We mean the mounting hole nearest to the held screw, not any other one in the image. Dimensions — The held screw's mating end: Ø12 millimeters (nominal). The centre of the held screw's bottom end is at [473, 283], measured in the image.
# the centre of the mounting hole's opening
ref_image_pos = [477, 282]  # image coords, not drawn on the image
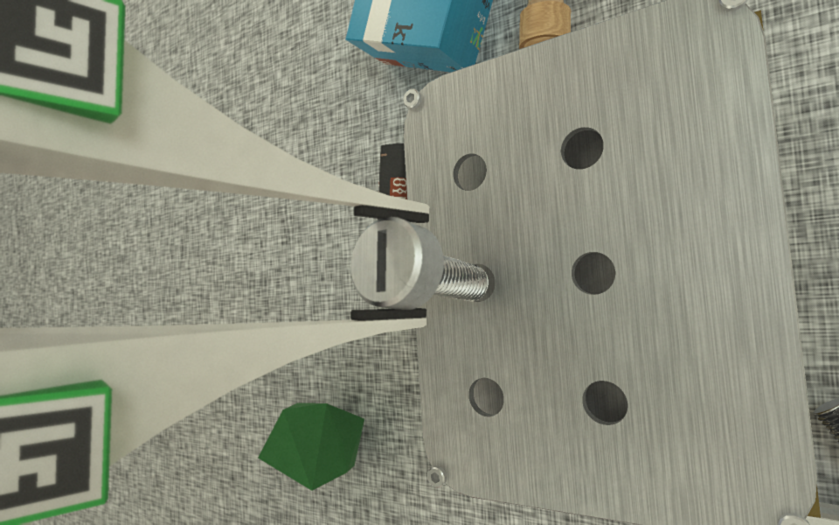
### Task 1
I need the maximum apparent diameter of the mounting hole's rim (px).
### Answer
38

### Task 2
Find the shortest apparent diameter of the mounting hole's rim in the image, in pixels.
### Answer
34

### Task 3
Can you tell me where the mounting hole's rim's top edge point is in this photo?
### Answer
[477, 263]

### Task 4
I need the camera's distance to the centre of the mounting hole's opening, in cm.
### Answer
16.6 cm

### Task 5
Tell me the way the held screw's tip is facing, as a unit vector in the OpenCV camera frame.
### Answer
[0.57, 0.15, 0.81]

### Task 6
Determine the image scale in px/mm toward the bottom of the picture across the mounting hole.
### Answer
3.1

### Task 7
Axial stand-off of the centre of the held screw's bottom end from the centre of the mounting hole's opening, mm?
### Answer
3.3 mm

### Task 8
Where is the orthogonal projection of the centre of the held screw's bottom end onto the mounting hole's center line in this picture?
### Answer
[473, 282]

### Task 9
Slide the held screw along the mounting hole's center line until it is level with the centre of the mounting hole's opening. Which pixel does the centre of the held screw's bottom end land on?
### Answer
[477, 283]

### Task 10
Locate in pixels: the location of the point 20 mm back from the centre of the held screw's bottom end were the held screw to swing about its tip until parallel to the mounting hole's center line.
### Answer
[442, 283]

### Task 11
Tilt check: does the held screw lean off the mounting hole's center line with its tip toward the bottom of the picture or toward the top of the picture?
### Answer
Down

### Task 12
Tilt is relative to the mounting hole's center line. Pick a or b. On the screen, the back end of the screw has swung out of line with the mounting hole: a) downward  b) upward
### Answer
b

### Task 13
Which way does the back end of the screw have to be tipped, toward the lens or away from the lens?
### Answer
Toward the lens

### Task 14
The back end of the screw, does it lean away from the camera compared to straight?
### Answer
Yes
